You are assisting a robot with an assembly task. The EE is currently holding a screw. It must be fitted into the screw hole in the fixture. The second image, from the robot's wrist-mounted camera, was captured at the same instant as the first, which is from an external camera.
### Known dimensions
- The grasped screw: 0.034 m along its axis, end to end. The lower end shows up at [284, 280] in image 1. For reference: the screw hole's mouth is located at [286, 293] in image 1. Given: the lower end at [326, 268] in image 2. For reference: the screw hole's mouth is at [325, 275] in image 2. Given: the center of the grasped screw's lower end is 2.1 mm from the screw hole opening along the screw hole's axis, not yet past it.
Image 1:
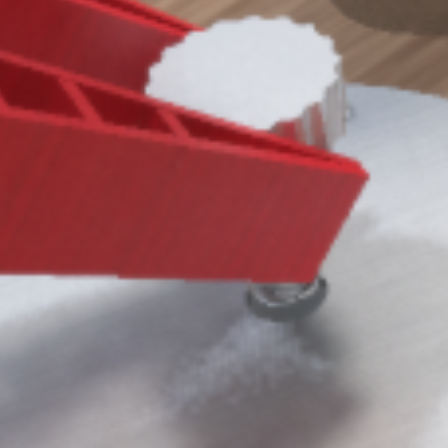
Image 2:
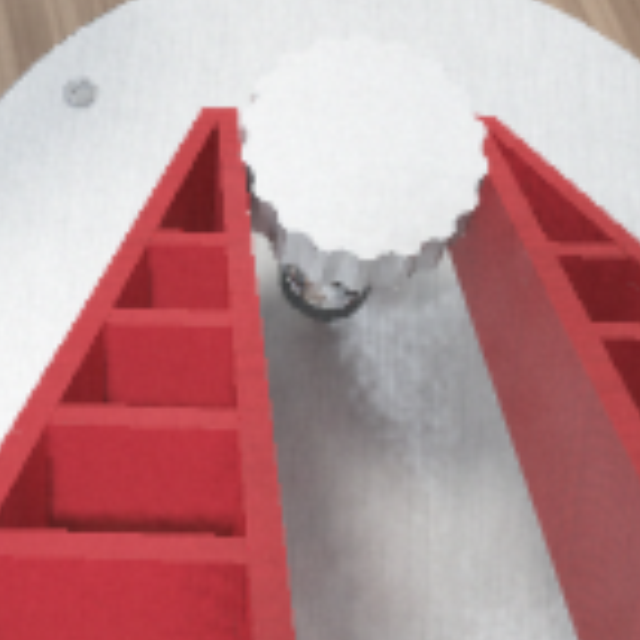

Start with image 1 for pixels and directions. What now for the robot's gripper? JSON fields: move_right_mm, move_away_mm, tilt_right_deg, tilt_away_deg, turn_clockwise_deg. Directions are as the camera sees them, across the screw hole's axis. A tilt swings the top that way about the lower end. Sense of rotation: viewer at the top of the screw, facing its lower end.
{"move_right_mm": 0.0, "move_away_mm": 0.0, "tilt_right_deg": 0, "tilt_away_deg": 0, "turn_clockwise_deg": 0}
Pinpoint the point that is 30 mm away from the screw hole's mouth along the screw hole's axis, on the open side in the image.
[249, 111]
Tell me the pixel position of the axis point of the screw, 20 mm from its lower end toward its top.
[259, 160]
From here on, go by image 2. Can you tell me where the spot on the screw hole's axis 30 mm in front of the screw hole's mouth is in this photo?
[356, 167]
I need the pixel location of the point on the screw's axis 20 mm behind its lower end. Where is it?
[347, 198]
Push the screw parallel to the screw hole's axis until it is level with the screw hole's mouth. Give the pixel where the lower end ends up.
[325, 275]
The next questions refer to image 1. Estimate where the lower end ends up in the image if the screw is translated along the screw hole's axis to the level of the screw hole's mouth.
[286, 293]
